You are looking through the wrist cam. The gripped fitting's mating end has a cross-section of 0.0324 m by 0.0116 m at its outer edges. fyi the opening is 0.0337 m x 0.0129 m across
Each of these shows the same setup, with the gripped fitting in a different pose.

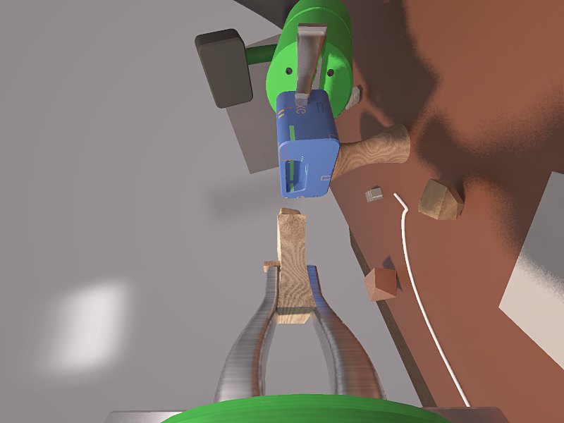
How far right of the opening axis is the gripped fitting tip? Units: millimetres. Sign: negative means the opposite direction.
-6.6

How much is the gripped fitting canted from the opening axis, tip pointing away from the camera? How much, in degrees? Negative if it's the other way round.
9
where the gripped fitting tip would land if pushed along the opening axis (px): (286, 179)

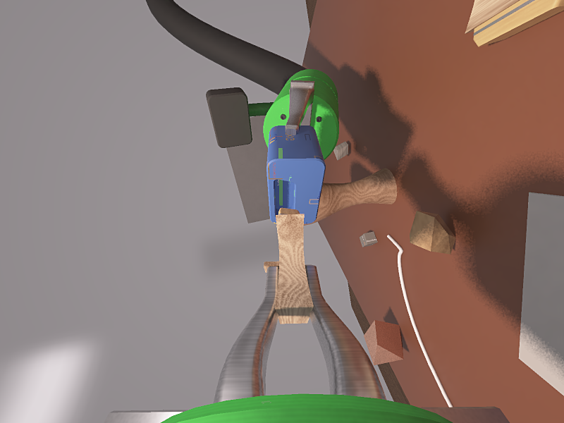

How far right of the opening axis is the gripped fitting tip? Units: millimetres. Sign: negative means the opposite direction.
2.5

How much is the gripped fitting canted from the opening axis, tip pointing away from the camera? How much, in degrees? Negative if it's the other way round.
-7
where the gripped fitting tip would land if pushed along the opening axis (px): (288, 197)

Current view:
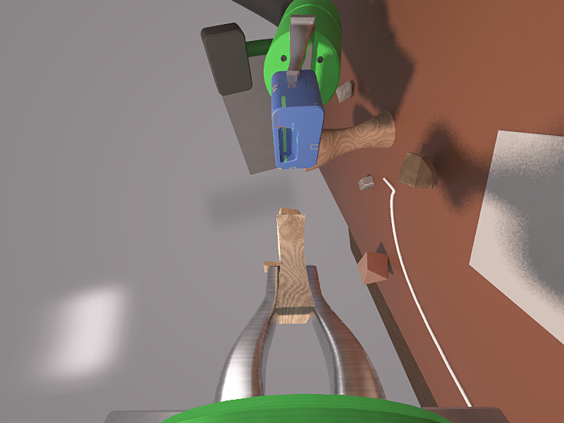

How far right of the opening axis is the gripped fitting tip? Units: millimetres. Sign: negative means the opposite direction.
-2.7

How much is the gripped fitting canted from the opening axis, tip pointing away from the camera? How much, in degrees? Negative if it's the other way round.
8
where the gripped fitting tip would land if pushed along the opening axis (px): (284, 145)
